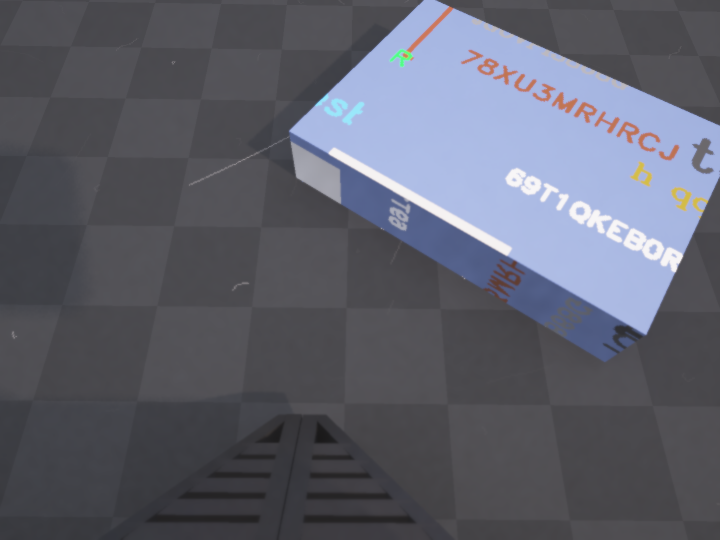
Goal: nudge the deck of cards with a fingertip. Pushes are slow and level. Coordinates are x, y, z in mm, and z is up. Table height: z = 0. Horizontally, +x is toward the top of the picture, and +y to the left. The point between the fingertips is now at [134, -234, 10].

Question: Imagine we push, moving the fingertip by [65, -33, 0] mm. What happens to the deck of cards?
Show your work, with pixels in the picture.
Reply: The push goes from [302, 431] to [444, 171].
In the picture, it goes mostly up.
The center of mass is at [505, 157].
The push's line passes left of the center of mass.
Pushing up, left of the center of mass, turns it clockwise.
Answer: It slides, and turns clockwise by about 10° (seen from above).

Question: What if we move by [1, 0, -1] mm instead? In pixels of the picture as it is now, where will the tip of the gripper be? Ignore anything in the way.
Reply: [303, 425]

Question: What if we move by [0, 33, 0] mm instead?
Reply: [134, 431]
